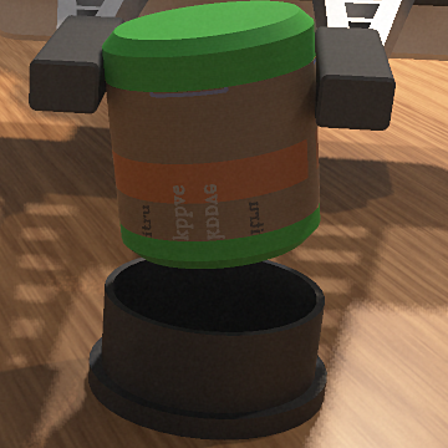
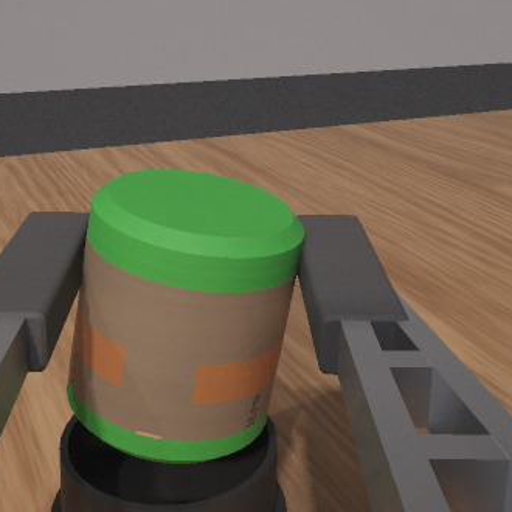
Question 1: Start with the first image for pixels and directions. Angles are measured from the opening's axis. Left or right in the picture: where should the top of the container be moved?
Right
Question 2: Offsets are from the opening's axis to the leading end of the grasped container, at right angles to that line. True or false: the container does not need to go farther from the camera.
True
